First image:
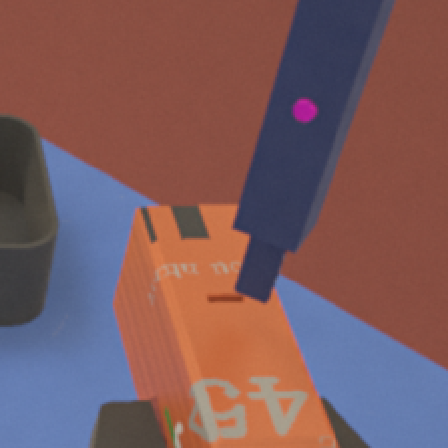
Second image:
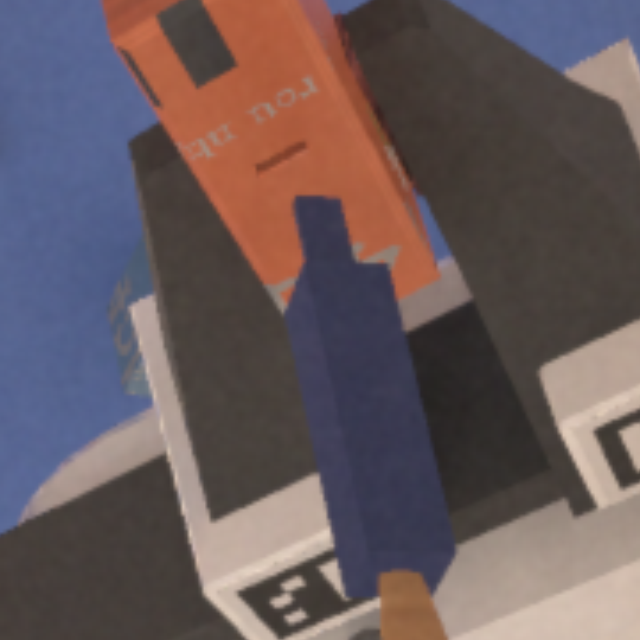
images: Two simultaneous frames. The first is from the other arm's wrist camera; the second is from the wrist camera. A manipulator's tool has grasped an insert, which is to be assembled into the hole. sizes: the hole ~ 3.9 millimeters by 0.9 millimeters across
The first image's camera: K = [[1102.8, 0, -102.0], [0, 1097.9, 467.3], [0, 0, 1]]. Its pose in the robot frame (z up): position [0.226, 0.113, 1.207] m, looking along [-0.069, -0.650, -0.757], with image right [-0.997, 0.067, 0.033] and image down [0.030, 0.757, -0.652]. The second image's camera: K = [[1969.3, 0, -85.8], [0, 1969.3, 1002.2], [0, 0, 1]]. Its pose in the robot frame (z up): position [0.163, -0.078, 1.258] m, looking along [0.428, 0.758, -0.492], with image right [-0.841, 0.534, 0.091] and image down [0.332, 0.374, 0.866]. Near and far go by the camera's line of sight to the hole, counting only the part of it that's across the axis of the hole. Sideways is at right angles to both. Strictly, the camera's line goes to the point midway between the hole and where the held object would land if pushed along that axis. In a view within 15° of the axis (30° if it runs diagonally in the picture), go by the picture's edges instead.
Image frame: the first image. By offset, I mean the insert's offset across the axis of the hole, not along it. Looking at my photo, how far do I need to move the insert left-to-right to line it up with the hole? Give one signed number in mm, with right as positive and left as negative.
-2.2 mm

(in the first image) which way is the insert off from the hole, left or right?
right

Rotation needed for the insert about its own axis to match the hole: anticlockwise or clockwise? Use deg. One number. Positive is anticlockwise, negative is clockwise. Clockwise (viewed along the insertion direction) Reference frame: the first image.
38.7

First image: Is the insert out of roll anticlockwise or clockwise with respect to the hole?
Clockwise

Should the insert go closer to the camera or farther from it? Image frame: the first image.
Farther

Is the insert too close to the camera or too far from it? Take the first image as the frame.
Too close

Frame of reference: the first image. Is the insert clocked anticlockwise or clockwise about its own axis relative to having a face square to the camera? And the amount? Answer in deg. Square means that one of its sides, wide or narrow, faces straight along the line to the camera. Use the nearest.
12.1° clockwise

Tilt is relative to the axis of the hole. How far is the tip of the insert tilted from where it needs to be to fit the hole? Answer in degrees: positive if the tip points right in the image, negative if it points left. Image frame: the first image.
+2.1°

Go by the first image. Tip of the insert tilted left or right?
Right
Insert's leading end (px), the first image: [250, 296]
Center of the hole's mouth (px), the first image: [226, 298]
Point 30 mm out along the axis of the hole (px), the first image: [320, 35]
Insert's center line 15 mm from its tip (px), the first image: [289, 176]
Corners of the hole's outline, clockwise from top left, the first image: [207, 295], [244, 294], [246, 300], [209, 301]
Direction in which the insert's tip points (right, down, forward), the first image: [0.01, 0.61, 0.79]
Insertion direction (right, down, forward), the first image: [-0.03, 0.62, 0.79]
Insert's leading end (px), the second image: [315, 199]
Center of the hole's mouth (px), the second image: [281, 158]
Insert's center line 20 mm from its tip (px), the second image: [361, 400]
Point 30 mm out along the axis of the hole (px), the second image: [366, 458]
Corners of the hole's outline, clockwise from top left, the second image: [255, 167], [303, 141], [308, 149], [260, 176]
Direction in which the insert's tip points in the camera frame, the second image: [-0.07, -0.90, 0.43]
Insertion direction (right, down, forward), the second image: [-0.11, -0.88, 0.46]
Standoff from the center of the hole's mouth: 2.7 mm
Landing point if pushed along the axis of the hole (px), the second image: [308, 174]
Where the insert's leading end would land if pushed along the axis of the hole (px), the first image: [243, 315]
